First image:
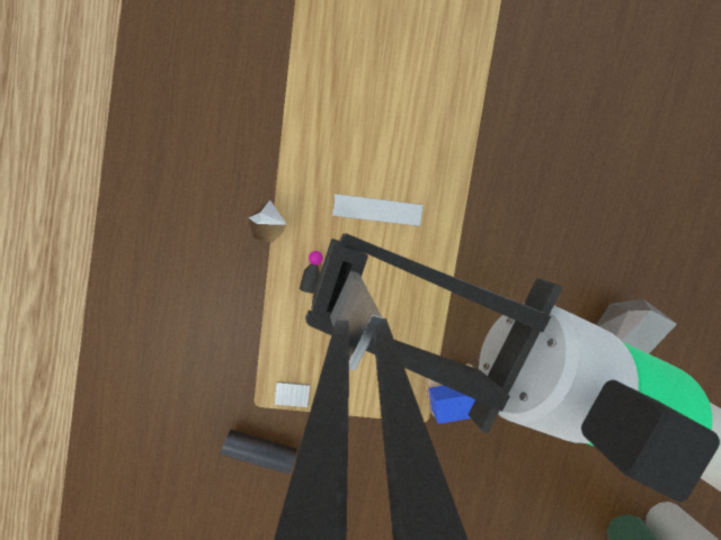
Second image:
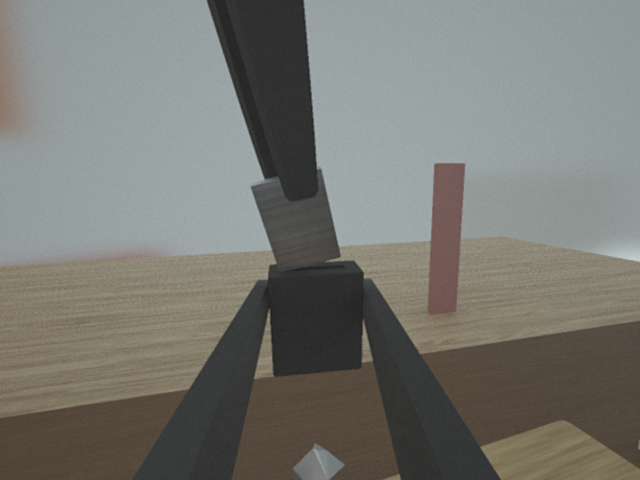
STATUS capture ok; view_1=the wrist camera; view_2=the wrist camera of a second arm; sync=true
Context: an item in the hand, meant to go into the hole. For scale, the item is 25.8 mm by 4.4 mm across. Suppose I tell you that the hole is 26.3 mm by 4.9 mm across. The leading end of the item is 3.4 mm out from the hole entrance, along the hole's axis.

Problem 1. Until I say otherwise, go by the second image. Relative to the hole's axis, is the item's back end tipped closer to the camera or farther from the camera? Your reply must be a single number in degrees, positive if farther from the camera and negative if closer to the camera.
-14
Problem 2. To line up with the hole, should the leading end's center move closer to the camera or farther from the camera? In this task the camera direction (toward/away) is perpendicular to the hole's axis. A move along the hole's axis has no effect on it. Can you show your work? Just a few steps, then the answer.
The second image: leading end at (310, 262), hole at (314, 268)
The first image: leading end at (344, 295), hole at (339, 287)
Let g be the gap along the axis, d the offset away from the second image's camera, and s the offset to the right in the second image
s ≈ -1.9 mm
In the second image it looks 2.3 mm out along the axis: 0.95 g + 0.31 d = 2.3
In the first image it looks 1.4 mm across the axis (right is positive): -0.79 d + 0.61 s = 1.4
Solving: g = 3.5 mm, d = -3.2 mm
=> Farther
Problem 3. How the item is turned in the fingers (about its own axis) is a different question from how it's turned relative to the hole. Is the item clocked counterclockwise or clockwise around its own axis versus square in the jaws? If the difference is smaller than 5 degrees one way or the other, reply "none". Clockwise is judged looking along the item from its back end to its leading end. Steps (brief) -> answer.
Across its leading end, its midline runs from (279, 270) to (340, 254)
Square in the fingers, that would run from (282, 276) to (335, 249)
So it's rolled about 26° clockwise
=> Clockwise
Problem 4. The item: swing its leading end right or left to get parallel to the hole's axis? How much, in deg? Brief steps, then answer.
Leading end at (310, 262)
20 mm back along its center line: (297, 219)
If it were straight, that would be at (309, 214)
The difference has a component of 11.0 px left
At about 2.57 px/mm, that's 11.0 / 2.57 = 4.3 mm
Its back end leans asin(4.3 / 20) = 12° that way, so its leading end points right
=> Left, 12 degrees
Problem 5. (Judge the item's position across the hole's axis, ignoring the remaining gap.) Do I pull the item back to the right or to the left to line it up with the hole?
right
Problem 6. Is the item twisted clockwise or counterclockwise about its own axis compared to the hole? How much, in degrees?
Clockwise, 3 degrees
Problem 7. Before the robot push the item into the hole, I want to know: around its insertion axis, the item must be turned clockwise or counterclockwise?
Counterclockwise
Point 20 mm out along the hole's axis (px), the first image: (341, 297)
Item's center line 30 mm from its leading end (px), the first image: (359, 332)
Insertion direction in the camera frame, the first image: [-0.11, -0.16, 0.98]
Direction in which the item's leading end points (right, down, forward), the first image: [-0.24, -0.44, 0.87]
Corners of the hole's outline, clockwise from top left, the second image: (283, 267), (343, 264), (346, 268), (283, 271)
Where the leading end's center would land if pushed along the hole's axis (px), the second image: (310, 270)
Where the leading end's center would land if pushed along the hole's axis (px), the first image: (343, 293)
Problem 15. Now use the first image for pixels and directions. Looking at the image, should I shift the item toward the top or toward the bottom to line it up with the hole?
Shift it toward the top of the image.
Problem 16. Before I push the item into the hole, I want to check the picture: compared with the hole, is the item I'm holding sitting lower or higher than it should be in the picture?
lower
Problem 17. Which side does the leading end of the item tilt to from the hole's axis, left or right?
Left
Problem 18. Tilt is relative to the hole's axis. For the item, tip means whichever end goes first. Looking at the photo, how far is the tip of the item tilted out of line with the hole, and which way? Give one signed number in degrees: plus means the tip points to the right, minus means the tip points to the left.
-8°
